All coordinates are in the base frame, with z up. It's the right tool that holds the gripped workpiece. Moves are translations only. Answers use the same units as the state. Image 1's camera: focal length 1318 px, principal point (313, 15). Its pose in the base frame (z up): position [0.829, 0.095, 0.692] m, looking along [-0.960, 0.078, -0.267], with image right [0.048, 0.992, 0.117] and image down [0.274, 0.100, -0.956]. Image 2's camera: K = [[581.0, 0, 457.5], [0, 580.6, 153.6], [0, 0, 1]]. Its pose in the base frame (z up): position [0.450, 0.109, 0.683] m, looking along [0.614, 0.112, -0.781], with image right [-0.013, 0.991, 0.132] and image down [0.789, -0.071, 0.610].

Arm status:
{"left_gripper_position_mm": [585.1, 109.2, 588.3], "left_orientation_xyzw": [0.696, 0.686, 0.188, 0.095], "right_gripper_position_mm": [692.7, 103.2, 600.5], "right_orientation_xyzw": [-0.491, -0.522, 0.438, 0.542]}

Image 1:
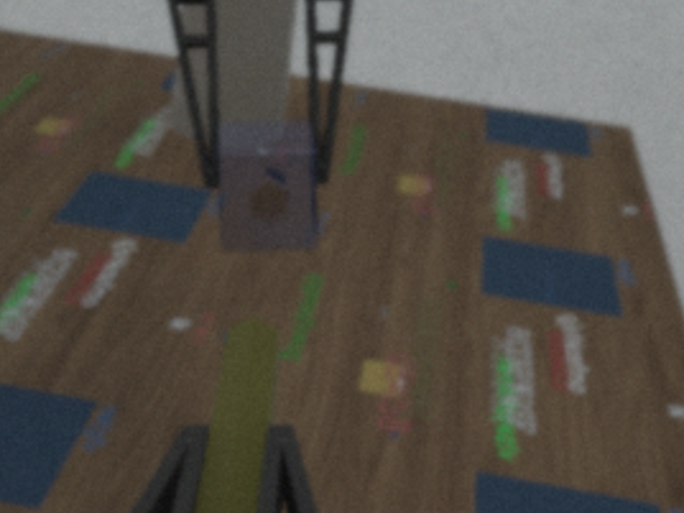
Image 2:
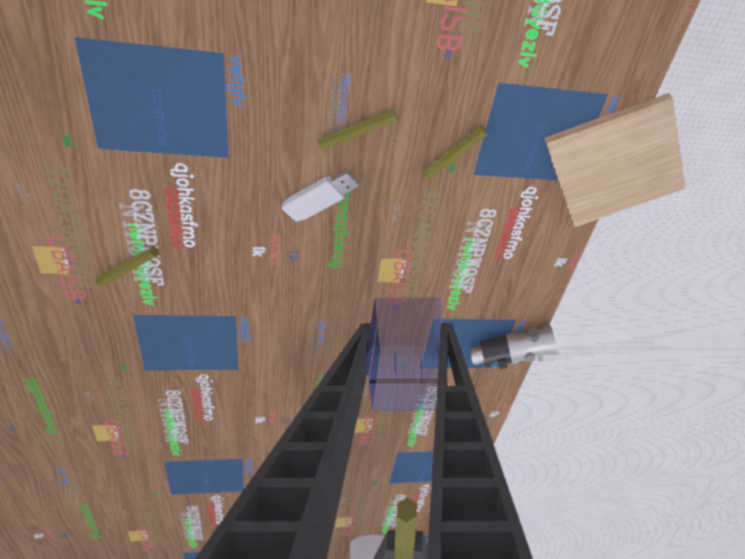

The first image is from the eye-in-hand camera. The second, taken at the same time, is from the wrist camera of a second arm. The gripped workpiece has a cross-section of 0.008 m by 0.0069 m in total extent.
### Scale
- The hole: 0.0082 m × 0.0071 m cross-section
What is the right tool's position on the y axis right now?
103.2 mm
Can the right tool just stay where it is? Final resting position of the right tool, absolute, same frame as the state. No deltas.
[692.7, 103.2, 600.5]
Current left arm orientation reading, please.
[0.696, 0.686, 0.188, 0.095]
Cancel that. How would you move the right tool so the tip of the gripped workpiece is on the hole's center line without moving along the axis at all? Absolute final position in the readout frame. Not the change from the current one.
[692.9, 107.1, 598.8]
